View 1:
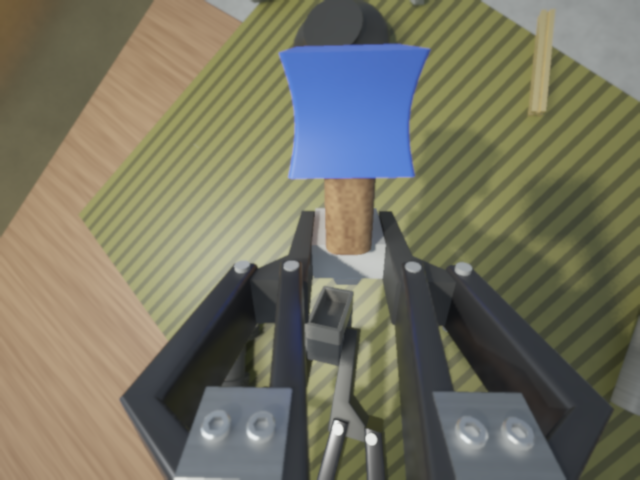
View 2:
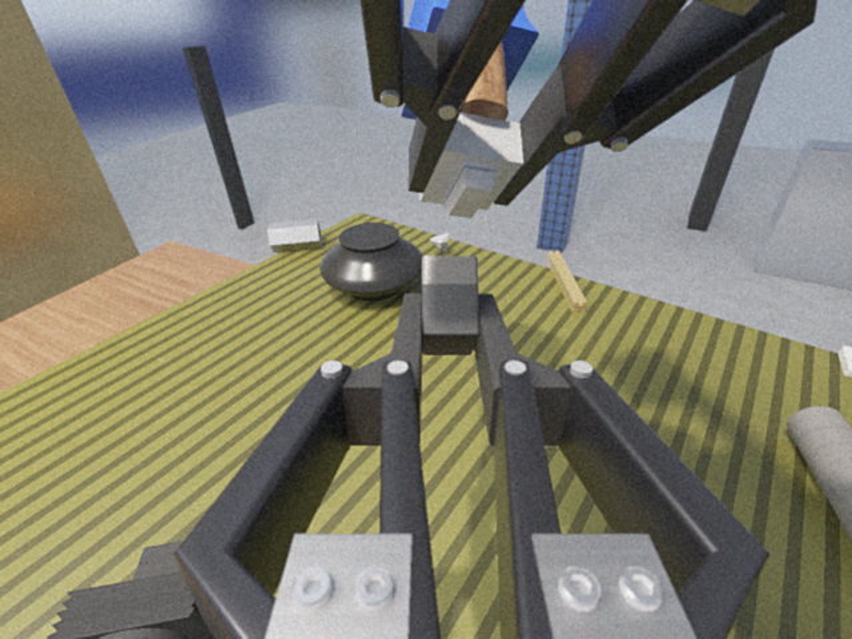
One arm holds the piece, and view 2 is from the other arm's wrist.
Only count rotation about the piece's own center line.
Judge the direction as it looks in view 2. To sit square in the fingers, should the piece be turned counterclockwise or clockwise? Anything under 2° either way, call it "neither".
neither
